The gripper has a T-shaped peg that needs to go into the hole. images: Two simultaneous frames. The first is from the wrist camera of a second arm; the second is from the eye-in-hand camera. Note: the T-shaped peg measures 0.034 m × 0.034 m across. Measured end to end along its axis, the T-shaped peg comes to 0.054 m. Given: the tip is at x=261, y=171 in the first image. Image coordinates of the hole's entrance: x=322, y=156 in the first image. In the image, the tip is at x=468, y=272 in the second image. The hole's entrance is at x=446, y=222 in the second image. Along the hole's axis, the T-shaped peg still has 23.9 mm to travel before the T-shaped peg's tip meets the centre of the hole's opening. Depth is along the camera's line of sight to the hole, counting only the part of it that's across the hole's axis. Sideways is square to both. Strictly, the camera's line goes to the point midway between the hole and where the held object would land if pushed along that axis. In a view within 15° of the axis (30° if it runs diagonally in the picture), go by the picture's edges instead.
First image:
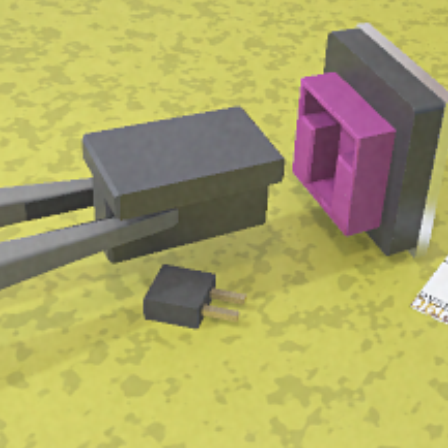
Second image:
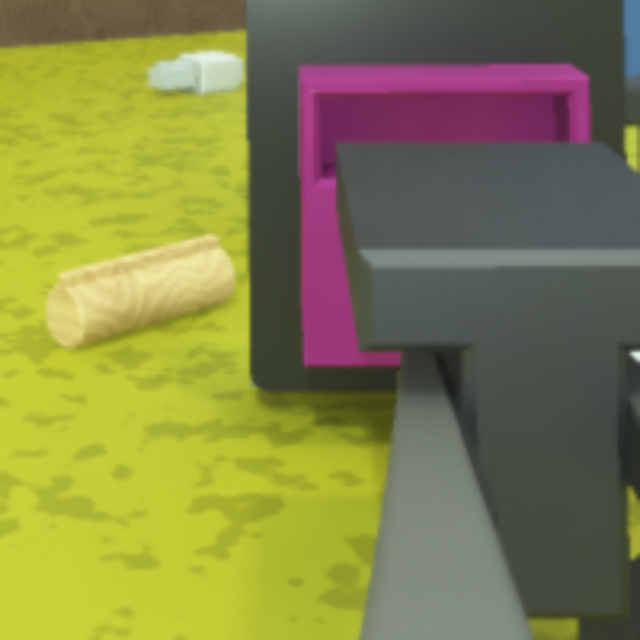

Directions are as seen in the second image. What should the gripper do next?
It's lined up and straight, so push it straight in.
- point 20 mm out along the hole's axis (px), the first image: x=271, y=168
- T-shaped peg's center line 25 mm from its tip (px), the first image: x=190, y=188
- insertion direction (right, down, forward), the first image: [0.81, -0.19, 0.55]
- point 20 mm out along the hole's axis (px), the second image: x=464, y=260
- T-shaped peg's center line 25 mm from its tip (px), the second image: x=498, y=335
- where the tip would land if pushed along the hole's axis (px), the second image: x=446, y=226
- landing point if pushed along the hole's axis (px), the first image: x=322, y=157
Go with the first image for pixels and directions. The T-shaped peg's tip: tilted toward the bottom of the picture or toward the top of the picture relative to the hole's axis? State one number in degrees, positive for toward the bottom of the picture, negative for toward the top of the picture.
0
